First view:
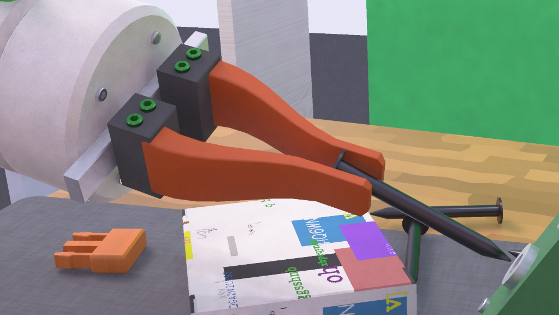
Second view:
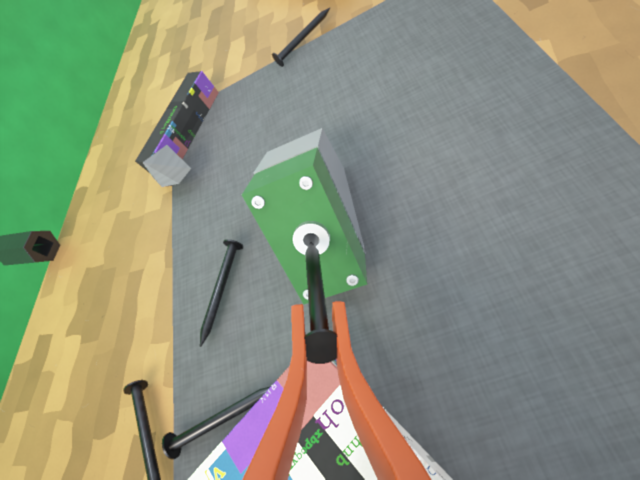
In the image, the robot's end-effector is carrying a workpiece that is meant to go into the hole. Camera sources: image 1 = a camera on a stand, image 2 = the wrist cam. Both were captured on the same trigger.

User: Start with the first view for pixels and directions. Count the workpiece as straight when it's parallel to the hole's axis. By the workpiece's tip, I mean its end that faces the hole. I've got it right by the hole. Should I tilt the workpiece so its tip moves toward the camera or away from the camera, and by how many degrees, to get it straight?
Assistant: Tip toward the camera, 5°
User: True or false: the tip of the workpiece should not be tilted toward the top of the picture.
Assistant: True
